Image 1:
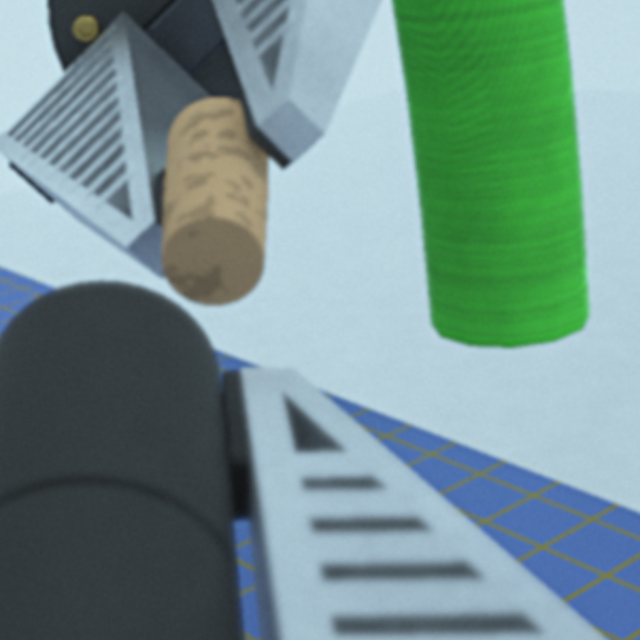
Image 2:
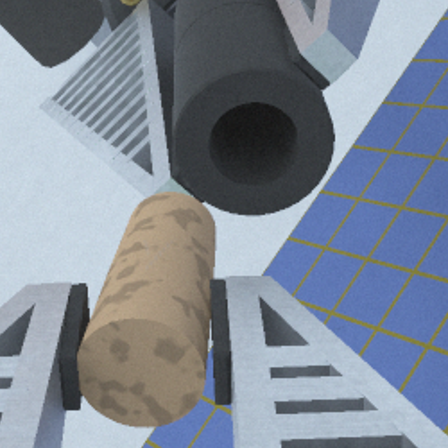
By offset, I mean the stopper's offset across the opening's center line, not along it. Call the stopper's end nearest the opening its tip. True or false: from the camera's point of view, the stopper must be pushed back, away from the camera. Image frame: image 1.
True

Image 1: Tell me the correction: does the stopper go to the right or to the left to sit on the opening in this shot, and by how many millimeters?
To the left, 11.6 millimeters

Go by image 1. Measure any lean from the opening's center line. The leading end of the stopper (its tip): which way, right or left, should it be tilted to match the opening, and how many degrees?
Right, 4°

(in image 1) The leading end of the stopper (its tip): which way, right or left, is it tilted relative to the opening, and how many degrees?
Left, 4°

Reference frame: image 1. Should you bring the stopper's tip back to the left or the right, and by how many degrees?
The right, 4°

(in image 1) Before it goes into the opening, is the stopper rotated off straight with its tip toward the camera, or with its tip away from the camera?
It's rotated with its tip away from the camera.

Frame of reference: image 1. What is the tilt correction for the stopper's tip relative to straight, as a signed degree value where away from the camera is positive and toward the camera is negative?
-4°
